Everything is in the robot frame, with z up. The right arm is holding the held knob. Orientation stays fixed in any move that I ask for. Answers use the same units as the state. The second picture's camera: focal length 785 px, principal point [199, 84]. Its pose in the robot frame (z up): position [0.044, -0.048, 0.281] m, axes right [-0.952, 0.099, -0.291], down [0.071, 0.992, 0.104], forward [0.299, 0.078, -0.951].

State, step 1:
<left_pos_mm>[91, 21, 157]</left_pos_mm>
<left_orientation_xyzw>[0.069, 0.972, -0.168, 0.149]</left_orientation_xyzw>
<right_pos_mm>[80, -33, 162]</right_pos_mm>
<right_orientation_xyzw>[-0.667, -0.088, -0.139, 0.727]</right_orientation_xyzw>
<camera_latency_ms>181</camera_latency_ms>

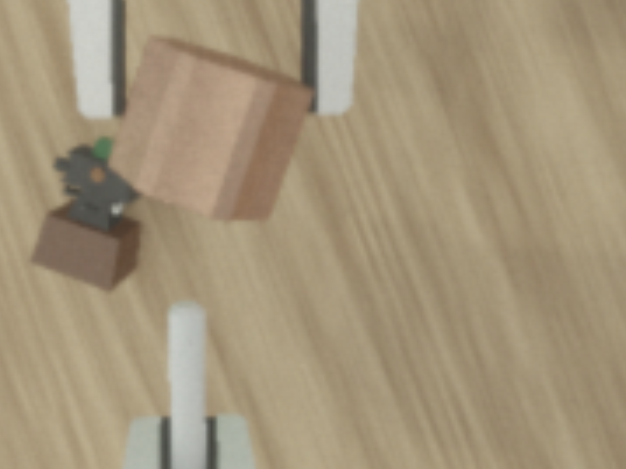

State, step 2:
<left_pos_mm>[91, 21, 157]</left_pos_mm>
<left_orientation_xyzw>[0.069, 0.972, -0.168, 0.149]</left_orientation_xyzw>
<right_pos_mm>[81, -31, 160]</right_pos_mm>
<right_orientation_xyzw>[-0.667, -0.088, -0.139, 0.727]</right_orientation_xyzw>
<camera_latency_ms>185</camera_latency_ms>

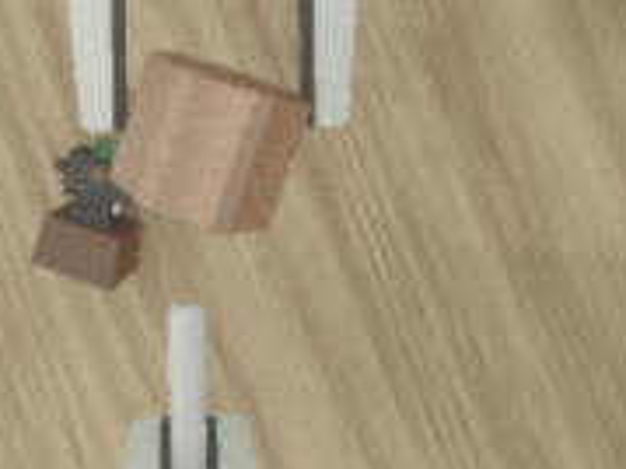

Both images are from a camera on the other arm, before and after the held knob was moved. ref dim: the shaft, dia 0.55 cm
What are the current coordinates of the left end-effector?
[91, 21, 157]

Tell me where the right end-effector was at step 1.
[80, -33, 162]
